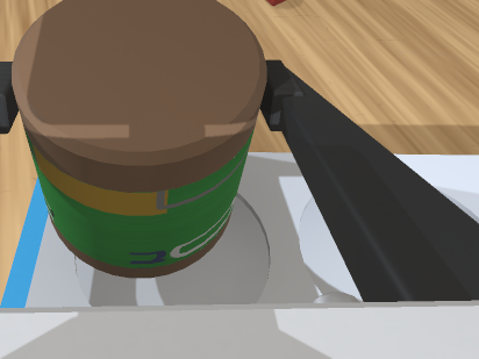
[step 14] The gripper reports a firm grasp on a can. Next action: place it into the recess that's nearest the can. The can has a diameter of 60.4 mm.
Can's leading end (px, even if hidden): [140, 188]
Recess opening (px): [171, 244]
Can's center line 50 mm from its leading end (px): [139, 87]
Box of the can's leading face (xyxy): [54, 120, 226, 274]
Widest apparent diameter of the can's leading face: 172 px
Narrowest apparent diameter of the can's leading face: 152 px
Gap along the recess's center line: 10.2 mm
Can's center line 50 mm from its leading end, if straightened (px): [129, 69]
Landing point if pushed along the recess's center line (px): [142, 207]
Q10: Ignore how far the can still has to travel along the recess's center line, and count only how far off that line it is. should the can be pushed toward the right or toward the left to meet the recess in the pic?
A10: toward the right
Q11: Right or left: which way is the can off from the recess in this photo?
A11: It's off to the left.
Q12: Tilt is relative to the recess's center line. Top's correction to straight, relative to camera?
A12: 8° away from the camera.
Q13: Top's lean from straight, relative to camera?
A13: 8° toward the camera.
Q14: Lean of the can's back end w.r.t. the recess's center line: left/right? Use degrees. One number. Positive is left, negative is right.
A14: -3
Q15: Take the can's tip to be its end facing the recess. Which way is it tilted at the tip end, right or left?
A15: left
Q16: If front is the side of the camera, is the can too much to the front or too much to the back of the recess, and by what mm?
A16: Too much to the back, 14.9 mm.
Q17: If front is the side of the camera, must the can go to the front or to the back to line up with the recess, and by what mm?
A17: To the front, 14.9 mm.
